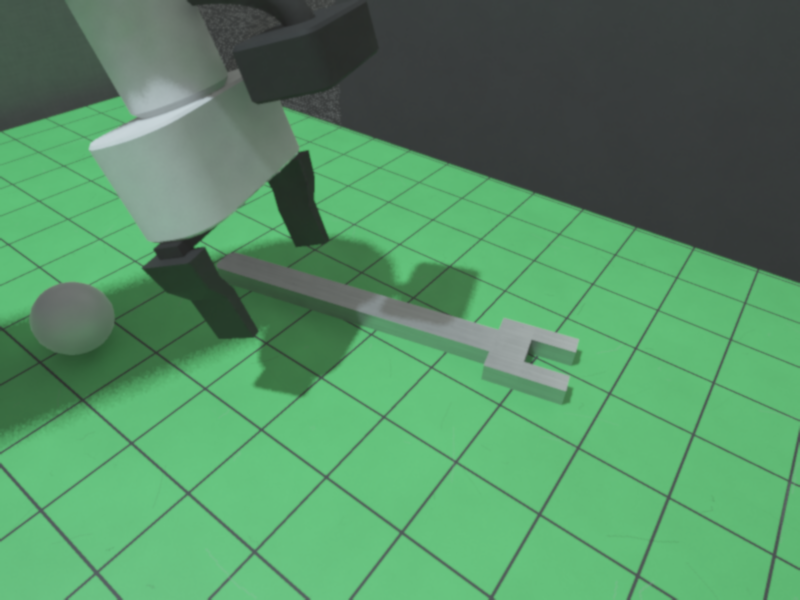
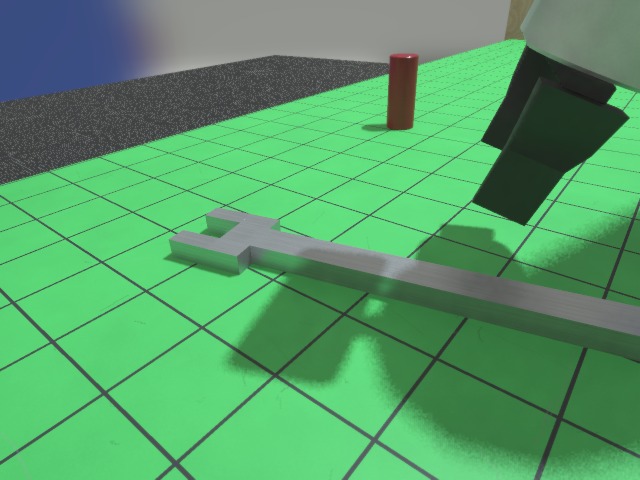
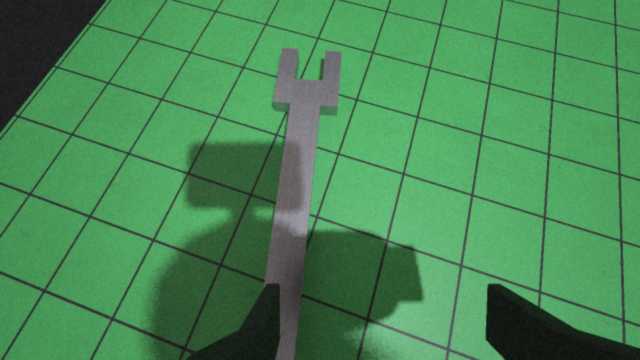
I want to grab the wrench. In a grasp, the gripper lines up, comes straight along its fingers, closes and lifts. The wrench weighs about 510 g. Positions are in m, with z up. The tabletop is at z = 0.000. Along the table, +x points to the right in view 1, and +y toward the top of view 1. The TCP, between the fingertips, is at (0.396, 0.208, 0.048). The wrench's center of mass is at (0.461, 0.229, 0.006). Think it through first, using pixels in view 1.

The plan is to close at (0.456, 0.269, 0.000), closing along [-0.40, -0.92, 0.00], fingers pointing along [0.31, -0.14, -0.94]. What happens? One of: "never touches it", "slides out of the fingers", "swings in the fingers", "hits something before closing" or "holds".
Open fingertips: (363, 321) and (410, 256)
Their height above the table: 0.000 m
Way in: a finger hits the wrench at (336, 304).
Answer: hits something before closing
